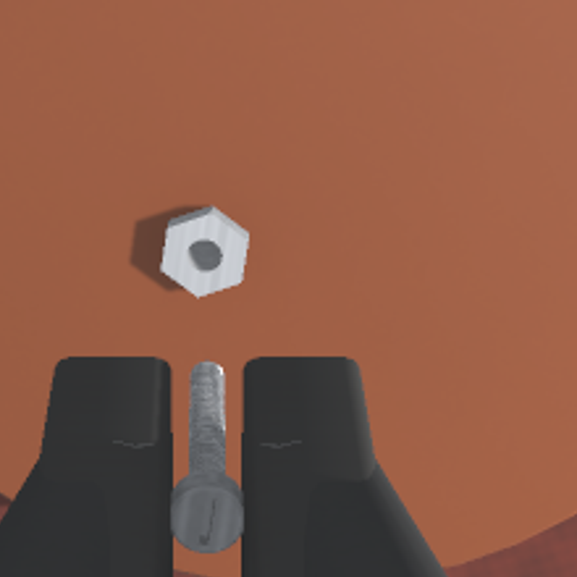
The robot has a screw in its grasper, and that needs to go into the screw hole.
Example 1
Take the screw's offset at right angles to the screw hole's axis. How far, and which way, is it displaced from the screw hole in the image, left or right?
1.7 mm right

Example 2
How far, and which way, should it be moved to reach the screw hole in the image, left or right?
1.7 mm left

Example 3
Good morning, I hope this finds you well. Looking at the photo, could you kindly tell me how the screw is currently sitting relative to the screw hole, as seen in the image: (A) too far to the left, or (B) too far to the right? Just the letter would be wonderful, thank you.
B

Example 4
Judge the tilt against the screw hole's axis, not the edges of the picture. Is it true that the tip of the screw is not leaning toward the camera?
Yes

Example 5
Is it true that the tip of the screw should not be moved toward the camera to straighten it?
No

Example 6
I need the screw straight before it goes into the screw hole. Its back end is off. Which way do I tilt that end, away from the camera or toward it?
Away from the camera.

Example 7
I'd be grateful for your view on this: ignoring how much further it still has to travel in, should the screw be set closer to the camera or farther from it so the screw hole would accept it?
closer

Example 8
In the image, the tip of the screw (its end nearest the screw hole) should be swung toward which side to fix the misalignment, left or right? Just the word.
right
